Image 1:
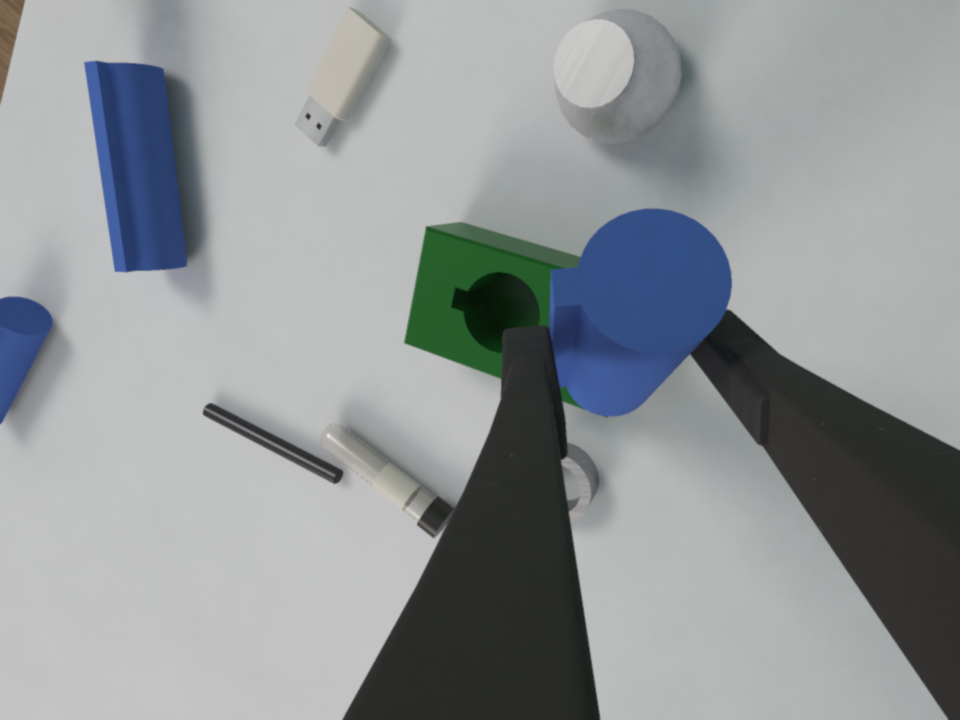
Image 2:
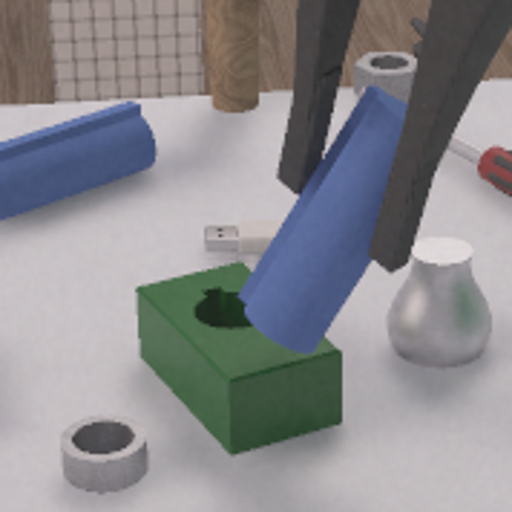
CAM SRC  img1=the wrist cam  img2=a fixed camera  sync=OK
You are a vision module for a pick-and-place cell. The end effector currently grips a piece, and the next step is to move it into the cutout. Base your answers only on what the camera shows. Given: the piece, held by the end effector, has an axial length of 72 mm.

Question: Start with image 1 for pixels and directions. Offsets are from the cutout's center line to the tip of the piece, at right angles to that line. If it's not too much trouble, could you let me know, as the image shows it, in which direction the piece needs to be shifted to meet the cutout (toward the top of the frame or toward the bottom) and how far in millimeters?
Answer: Toward the top of the frame, 10.5 mm
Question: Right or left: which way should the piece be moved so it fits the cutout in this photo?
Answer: left
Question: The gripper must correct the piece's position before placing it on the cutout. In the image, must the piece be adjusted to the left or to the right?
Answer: To the left
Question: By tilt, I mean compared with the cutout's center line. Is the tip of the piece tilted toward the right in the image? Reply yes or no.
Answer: no
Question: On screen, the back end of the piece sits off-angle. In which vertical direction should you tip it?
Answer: Down
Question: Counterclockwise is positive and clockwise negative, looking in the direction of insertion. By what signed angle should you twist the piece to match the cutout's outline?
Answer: -24°
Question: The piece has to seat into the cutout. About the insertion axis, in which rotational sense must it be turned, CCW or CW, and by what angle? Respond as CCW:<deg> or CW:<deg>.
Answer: CW:24
